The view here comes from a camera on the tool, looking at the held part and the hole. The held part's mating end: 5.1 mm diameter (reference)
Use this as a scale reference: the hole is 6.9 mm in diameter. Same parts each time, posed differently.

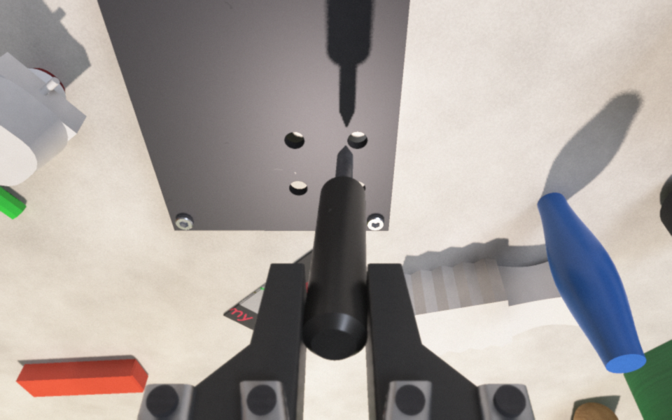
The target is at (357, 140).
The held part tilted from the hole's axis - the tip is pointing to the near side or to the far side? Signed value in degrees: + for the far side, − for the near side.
10
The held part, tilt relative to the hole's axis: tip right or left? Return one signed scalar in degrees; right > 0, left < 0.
1
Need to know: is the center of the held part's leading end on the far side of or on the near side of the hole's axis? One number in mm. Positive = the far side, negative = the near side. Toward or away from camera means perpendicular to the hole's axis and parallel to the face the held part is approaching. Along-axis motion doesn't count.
-2.0
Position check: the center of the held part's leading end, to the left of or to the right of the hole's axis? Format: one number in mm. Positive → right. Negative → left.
-3.9
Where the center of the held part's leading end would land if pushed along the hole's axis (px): (345, 136)
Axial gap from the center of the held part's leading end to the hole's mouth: 5.9 mm

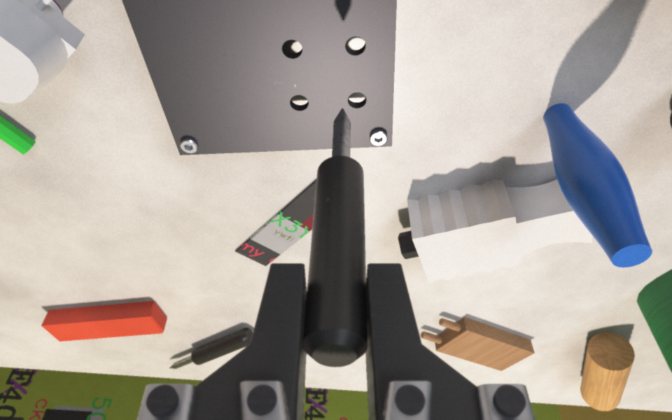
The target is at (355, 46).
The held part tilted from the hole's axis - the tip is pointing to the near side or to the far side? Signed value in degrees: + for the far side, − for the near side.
3
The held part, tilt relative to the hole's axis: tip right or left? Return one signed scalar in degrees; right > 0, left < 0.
1
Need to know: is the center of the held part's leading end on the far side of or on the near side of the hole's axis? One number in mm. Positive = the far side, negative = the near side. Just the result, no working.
7.2
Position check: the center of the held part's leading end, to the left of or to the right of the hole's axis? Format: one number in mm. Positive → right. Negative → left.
-4.6
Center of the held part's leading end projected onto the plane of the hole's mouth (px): (342, 66)
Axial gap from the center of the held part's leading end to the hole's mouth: 25.4 mm

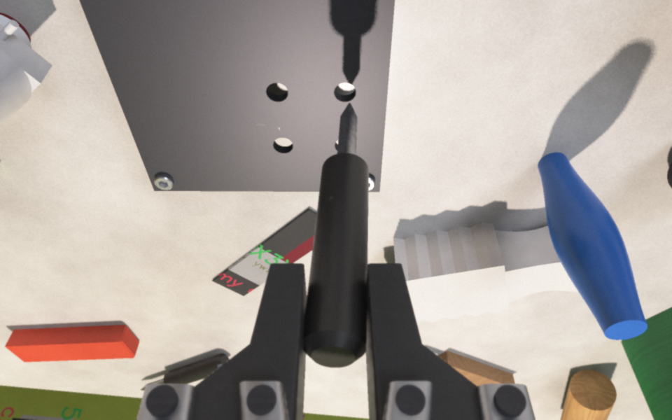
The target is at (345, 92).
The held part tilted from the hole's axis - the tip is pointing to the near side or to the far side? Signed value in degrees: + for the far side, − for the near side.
1
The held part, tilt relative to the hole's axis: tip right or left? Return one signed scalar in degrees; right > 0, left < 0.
2
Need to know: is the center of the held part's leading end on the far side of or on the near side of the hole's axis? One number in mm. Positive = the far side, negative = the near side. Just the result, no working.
0.5
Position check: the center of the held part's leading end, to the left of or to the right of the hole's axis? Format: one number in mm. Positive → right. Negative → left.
1.4
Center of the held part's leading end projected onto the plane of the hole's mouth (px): (349, 94)
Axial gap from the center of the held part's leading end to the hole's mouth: 5.3 mm

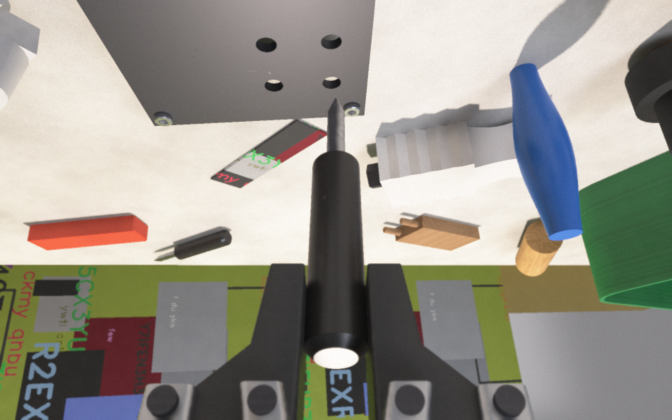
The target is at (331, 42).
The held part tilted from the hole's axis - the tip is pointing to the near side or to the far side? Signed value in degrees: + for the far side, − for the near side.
20
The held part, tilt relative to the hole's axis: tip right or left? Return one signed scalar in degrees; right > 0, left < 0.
2
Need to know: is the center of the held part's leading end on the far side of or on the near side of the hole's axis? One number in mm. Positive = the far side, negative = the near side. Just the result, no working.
-2.8
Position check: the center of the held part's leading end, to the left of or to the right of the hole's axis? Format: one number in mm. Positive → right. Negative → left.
0.2
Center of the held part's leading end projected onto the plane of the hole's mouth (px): (331, 35)
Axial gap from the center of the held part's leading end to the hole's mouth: 24.4 mm
